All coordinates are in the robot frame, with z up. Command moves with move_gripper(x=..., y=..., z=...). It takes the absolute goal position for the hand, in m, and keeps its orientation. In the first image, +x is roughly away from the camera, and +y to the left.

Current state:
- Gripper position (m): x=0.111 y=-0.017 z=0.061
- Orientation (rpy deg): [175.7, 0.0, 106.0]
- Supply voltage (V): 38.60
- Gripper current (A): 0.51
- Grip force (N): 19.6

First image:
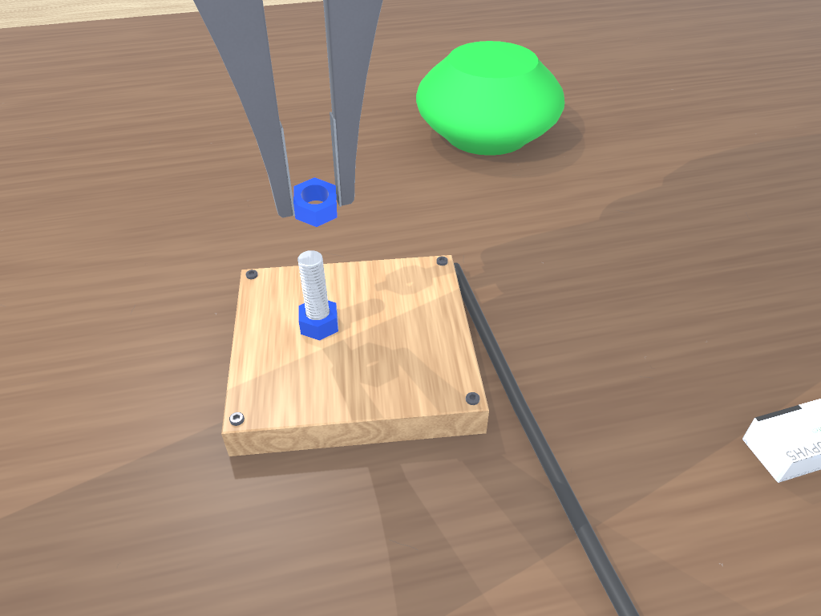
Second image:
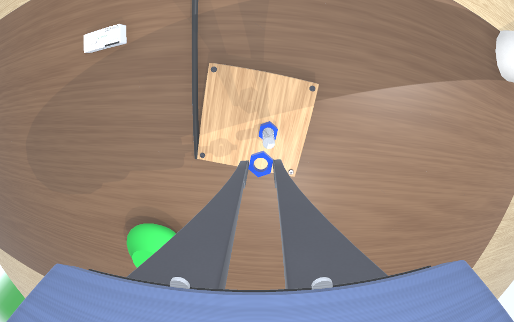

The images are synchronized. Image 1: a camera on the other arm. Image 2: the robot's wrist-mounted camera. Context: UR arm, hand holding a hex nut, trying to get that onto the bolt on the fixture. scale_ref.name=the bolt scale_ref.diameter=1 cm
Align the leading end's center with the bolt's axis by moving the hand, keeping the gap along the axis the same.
move_gripper(x=0.100, y=-0.014, z=0.061)
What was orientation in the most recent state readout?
[175.7, 0.0, 106.0]
